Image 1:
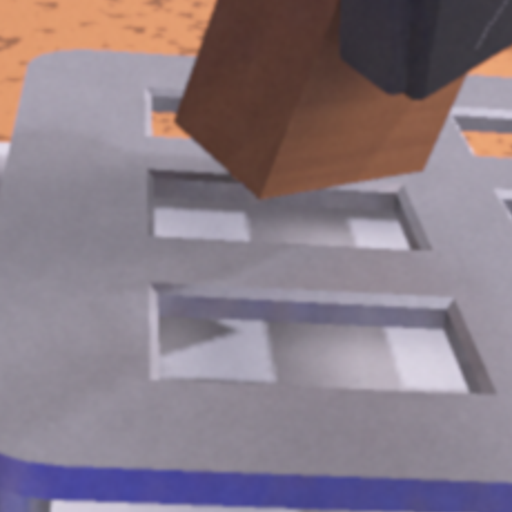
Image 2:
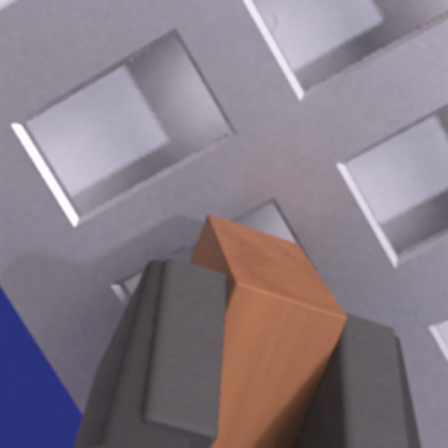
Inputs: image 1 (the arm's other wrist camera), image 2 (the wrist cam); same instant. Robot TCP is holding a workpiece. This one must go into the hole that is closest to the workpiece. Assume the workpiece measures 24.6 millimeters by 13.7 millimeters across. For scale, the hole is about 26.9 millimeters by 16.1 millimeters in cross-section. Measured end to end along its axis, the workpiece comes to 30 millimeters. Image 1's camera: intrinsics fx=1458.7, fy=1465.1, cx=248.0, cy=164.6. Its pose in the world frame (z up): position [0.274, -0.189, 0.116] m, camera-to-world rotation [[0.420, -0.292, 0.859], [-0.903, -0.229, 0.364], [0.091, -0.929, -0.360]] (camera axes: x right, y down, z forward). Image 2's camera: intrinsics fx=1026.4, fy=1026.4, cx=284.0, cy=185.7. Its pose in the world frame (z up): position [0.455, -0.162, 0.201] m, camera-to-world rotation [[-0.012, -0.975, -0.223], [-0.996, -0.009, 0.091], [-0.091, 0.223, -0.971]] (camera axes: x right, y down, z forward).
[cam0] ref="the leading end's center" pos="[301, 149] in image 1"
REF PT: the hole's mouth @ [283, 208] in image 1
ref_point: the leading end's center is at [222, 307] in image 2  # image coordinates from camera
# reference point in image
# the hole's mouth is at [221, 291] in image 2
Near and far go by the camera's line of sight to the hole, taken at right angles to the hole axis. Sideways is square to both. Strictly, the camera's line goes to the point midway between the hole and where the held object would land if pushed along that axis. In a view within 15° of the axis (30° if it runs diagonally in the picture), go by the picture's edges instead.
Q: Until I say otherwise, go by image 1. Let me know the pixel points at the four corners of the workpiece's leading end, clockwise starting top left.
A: [172, 123], [337, 104], [422, 173], [258, 201]
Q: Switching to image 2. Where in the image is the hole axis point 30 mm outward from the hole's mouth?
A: [183, 371]
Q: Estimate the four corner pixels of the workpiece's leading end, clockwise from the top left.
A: [207, 213], [297, 243], [236, 396], [147, 370]
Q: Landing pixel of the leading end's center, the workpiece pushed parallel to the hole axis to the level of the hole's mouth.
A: [229, 291]
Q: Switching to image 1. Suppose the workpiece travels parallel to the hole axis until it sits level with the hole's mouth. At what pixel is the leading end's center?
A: [294, 210]
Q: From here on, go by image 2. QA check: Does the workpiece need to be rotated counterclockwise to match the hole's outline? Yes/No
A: No
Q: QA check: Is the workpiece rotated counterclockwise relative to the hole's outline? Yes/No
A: Yes
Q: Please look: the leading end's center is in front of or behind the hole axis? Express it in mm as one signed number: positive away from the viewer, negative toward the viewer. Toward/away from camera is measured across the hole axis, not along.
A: -1
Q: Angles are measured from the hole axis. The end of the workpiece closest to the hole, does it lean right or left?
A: It leans left.
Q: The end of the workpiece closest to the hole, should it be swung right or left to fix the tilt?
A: It should be swung right.
